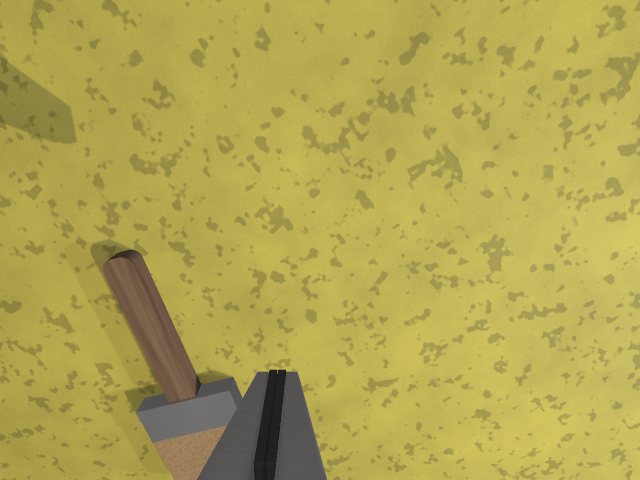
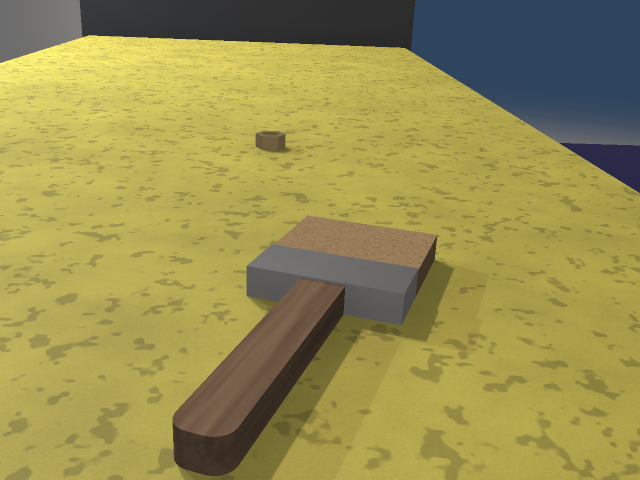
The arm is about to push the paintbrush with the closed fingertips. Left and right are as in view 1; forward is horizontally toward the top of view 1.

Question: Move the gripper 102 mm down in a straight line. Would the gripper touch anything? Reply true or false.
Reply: false
